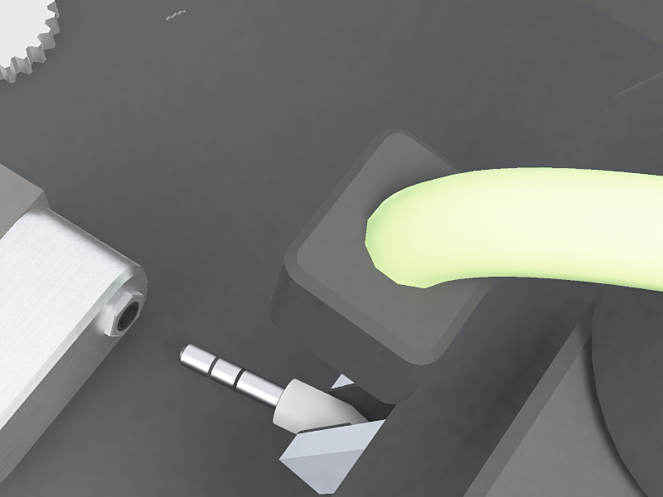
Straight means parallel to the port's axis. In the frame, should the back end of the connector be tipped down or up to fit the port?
down

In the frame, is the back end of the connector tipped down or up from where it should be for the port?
up

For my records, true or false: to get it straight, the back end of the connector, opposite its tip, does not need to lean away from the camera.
True
